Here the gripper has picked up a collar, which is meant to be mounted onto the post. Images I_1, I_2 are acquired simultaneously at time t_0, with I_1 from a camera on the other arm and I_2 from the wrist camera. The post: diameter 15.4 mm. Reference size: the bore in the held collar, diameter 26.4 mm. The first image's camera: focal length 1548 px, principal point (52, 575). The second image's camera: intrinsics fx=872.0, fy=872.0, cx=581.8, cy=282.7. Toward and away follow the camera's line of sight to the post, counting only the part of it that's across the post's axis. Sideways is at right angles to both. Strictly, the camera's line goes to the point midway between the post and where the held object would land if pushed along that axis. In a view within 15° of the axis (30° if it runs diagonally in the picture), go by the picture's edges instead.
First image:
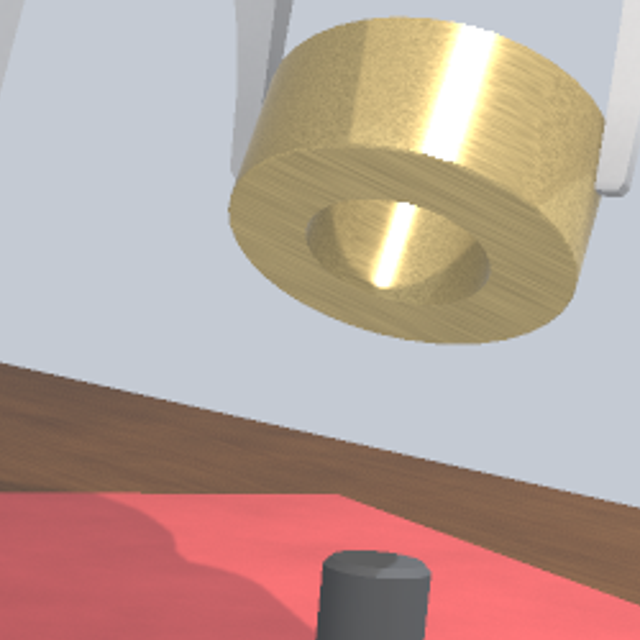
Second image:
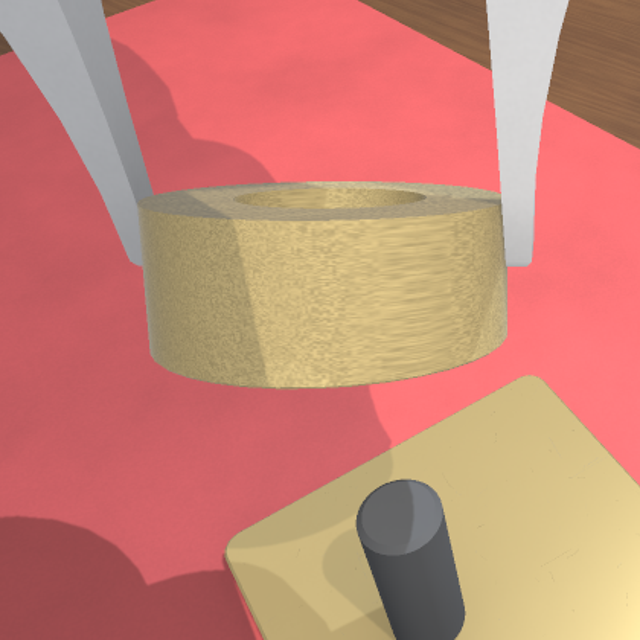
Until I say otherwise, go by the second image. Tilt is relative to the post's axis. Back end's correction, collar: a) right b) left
b
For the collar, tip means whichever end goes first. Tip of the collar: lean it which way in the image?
Right
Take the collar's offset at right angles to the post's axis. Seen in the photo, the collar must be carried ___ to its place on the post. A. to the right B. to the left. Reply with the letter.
A
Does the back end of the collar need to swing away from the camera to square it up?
No
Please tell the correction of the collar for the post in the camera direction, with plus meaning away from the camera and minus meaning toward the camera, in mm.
-4 mm
